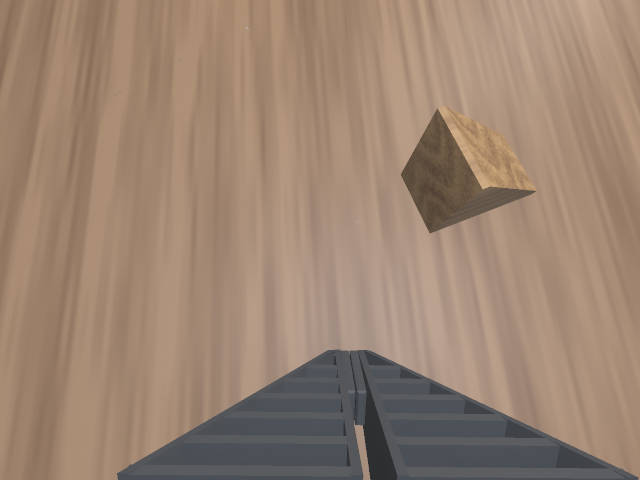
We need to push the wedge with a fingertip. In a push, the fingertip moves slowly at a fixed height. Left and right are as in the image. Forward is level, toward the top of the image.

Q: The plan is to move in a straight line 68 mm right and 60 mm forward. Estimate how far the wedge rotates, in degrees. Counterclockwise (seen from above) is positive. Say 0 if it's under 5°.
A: 7

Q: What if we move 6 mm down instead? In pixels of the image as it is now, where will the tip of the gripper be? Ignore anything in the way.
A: [346, 362]

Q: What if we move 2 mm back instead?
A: [348, 372]
